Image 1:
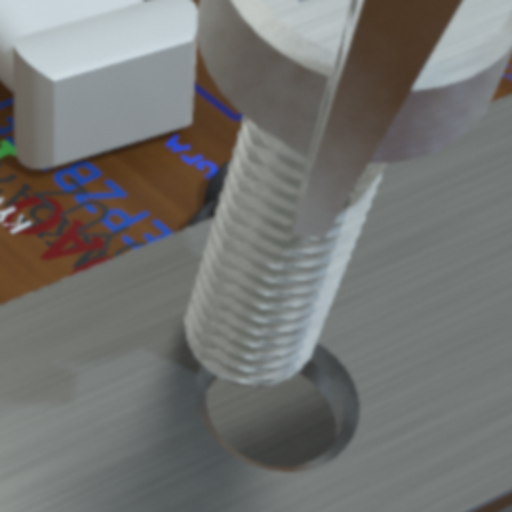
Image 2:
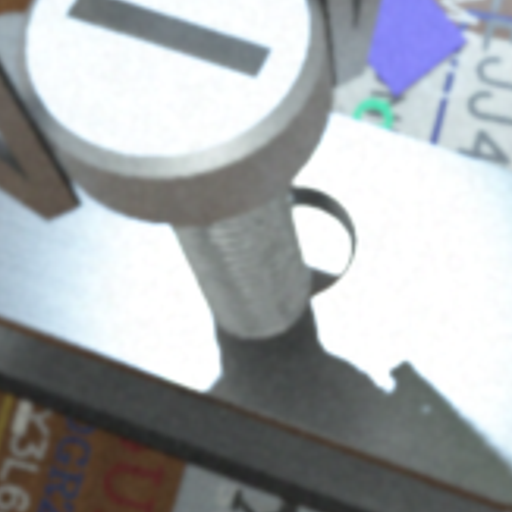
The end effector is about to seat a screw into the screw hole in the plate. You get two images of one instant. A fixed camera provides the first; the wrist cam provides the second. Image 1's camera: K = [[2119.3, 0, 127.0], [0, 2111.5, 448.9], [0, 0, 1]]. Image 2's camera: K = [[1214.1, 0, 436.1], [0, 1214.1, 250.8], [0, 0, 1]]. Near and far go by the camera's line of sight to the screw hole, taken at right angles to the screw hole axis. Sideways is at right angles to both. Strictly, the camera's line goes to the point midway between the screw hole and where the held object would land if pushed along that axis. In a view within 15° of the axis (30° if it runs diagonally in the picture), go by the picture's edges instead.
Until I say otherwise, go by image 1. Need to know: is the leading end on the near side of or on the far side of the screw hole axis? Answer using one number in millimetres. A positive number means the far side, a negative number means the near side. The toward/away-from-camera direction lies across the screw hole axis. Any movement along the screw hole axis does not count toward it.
8.5

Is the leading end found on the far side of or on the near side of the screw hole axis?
Far side

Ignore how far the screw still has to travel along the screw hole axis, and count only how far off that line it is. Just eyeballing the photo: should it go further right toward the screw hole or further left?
It should go further right.

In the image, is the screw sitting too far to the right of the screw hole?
No
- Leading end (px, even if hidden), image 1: (248, 335)
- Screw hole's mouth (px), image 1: (278, 399)
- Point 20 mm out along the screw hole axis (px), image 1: (309, 325)
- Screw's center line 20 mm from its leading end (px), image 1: (274, 257)
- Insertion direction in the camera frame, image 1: [-0.16, 0.50, 0.85]
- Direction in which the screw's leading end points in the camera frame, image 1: [-0.14, 0.50, 0.85]
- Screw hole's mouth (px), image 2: (292, 241)
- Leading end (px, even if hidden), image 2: (257, 289)
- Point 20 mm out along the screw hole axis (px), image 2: (279, 190)
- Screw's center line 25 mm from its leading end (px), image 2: (237, 231)
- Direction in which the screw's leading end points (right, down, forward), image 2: [0.00, 0.41, 0.91]
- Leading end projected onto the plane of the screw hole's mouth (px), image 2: (258, 290)
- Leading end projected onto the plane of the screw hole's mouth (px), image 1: (247, 336)
